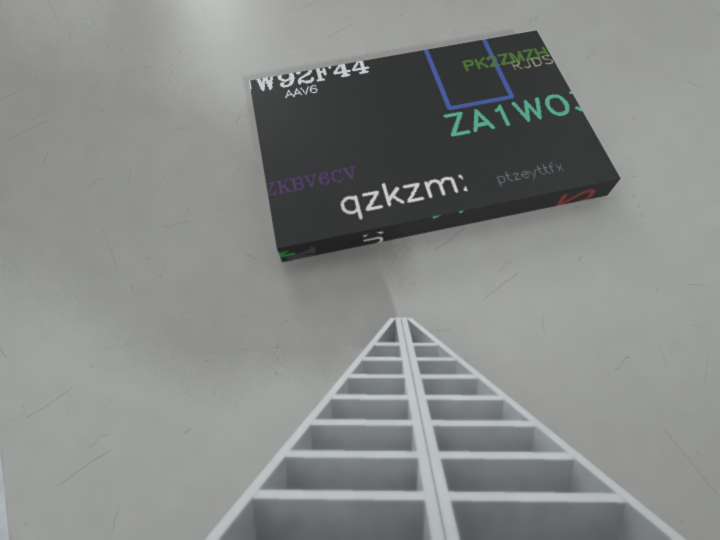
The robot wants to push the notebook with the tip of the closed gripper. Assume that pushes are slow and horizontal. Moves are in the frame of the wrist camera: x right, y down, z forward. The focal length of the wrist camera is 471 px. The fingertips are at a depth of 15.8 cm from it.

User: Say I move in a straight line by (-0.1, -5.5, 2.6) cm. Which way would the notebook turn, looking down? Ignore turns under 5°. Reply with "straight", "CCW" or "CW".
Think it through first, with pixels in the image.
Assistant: The push goes from (400, 337) to (391, 186).
In the image, it goes mostly up.
The center of mass is at (420, 135).
The push's line passes left of the center of mass.
Pushing up, left of the center of mass, turns it clockwise.
Answer: CW

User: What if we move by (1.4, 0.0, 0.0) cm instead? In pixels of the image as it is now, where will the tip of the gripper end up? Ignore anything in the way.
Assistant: (441, 337)
